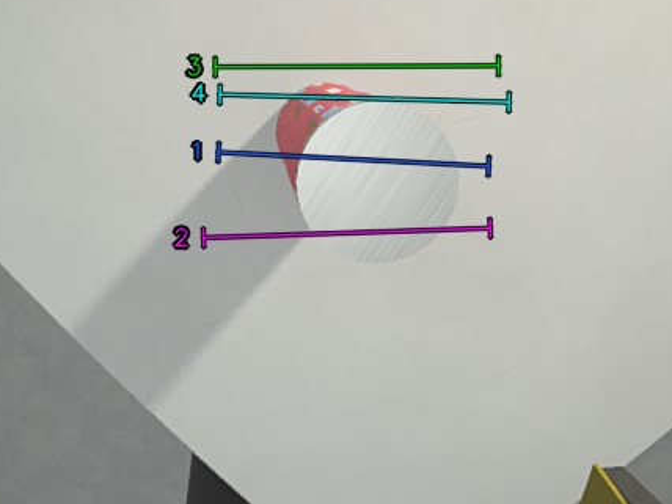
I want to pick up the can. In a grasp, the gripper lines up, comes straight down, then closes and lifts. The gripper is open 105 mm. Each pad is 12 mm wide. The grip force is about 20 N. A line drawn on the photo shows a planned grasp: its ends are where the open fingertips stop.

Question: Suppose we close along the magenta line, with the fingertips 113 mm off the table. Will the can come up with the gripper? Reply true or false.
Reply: false
